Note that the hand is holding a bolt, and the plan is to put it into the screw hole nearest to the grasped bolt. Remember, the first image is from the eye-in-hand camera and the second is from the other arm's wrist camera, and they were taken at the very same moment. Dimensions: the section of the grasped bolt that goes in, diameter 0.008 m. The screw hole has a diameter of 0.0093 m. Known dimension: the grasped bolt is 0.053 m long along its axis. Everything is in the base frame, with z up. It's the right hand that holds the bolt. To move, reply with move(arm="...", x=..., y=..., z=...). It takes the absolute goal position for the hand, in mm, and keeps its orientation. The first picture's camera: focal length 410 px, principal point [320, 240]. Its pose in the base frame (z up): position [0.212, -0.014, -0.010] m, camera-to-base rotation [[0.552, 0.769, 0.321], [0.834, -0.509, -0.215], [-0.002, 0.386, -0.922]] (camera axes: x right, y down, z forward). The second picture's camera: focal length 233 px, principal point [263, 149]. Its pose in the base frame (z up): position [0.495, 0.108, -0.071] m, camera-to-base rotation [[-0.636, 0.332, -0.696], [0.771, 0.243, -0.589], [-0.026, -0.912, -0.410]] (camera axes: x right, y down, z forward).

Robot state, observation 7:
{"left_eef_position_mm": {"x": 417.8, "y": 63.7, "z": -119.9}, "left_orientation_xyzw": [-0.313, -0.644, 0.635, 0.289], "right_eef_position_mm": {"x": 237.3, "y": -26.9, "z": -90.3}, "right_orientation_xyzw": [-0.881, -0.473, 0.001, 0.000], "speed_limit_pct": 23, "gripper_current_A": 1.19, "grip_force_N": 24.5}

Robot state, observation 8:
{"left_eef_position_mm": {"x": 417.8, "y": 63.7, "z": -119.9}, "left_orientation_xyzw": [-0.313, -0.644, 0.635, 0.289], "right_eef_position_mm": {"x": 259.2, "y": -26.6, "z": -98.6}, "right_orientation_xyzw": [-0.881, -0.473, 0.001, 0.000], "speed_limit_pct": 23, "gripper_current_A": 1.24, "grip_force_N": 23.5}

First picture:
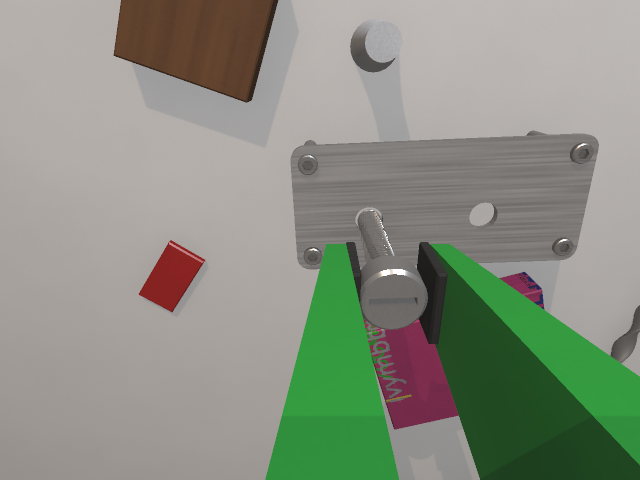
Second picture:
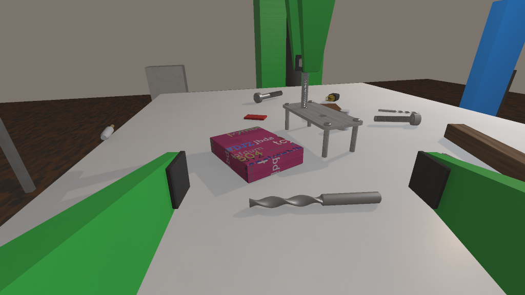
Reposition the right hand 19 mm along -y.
move(arm="right", x=259.2, y=-45.6, z=-98.6)
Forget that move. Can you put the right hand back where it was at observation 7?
move(arm="right", x=237.3, y=-26.9, z=-90.3)
